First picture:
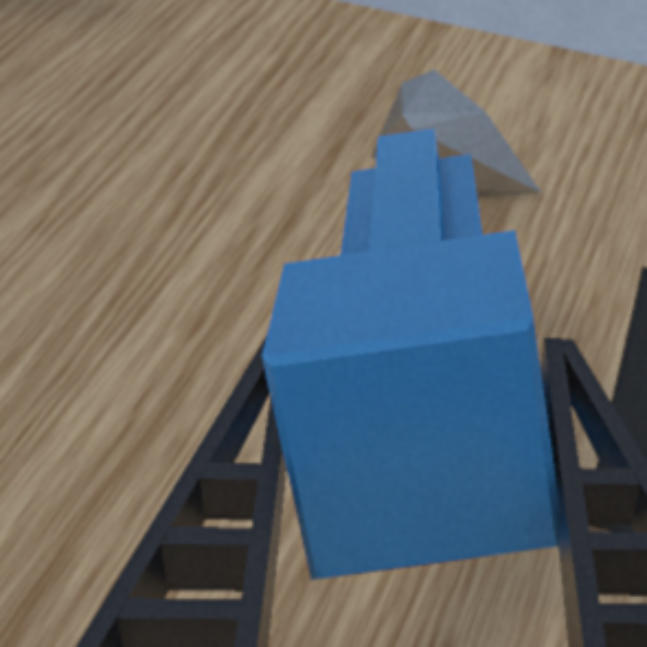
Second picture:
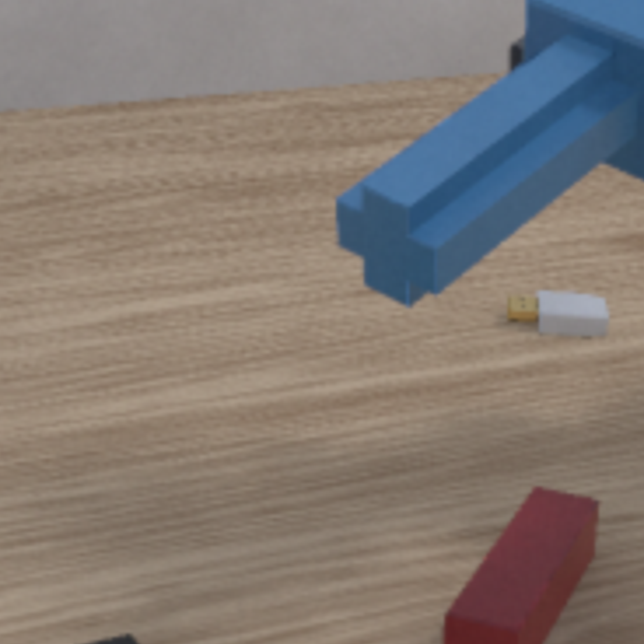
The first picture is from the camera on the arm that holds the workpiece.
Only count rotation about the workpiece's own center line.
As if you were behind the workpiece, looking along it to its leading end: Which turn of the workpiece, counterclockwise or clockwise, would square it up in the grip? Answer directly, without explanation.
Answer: clockwise
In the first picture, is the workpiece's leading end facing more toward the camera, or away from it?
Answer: away
